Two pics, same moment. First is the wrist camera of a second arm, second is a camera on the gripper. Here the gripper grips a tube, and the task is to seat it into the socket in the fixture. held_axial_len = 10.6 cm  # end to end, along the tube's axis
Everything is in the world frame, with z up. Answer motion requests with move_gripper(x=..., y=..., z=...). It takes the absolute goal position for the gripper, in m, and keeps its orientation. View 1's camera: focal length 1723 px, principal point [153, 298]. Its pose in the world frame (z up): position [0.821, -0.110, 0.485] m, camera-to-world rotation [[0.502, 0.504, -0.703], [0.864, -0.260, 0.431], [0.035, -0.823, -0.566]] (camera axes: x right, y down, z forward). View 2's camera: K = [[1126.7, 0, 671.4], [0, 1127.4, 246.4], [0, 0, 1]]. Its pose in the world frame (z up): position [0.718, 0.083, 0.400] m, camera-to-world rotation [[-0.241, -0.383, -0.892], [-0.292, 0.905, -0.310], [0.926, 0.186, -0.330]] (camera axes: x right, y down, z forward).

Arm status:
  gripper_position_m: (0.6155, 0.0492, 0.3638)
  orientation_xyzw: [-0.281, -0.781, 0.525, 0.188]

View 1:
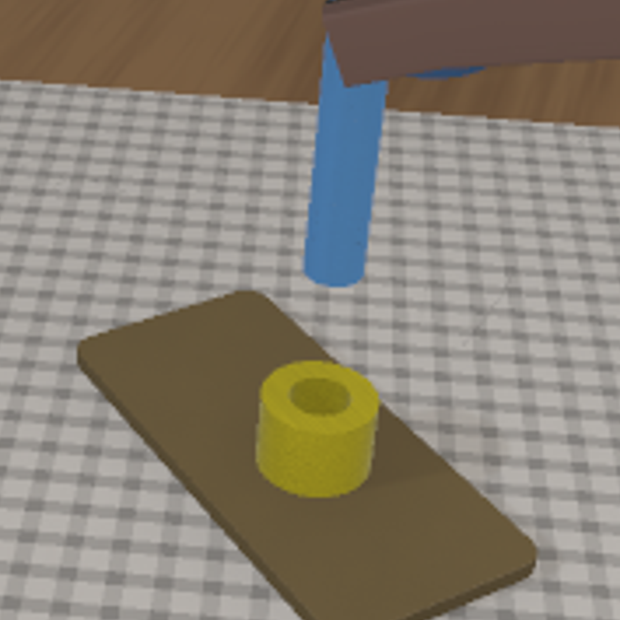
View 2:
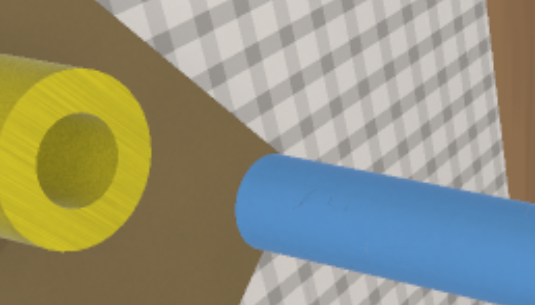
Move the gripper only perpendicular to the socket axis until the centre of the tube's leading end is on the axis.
move_gripper(x=0.6157, y=0.0493, z=0.3638)
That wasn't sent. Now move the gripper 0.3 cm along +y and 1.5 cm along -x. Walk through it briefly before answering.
Now at (0.6155, 0.0492, 0.3638)
Move by (-0.0150, 0.0030, 0.0000)
x: 0.6155 - 0.0150 = 0.6005
y: 0.0492 + 0.0030 = 0.0522
z: 0.3638 + 0.0000 = 0.3638
So: move_gripper(x=0.6005, y=0.0522, z=0.3638)
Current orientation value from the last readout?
[-0.281, -0.781, 0.525, 0.188]
